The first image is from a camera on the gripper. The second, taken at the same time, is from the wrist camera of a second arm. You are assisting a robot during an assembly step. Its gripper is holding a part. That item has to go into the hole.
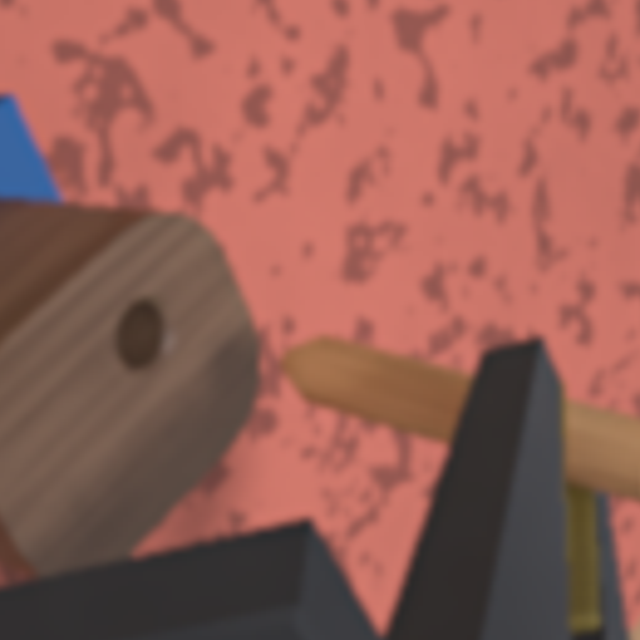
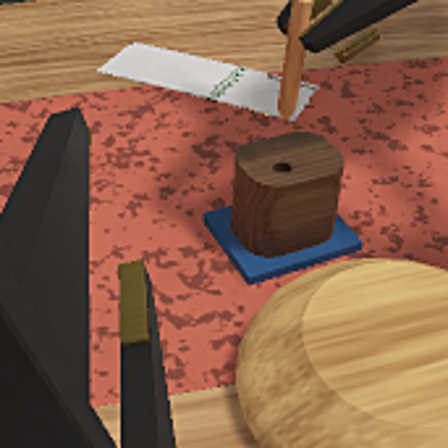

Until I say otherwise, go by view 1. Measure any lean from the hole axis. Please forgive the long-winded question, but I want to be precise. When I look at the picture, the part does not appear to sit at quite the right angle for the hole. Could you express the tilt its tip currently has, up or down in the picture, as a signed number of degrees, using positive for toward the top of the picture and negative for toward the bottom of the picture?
+4°
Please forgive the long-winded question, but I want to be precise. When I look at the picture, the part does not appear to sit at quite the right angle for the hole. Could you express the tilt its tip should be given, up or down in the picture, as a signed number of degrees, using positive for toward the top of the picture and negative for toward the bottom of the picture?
-4°
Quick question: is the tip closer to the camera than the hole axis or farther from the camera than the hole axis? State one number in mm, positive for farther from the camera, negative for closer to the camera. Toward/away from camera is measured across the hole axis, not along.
1
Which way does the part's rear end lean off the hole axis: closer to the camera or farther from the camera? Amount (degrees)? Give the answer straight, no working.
3° closer
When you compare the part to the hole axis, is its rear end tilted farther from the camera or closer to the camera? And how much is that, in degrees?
3° closer
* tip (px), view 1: [291, 361]
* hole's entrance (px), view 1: [145, 336]
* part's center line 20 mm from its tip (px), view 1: [424, 399]
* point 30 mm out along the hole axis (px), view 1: [334, 367]
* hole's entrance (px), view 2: [282, 166]
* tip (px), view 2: [285, 118]
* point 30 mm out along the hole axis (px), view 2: [288, 103]
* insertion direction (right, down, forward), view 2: [0.04, 0.79, 0.61]
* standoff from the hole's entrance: 23 mm
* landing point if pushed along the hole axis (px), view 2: [280, 165]
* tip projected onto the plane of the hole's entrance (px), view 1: [150, 338]
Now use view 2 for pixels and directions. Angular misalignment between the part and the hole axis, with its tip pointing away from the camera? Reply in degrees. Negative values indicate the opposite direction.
-4
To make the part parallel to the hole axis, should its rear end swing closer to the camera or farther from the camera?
closer
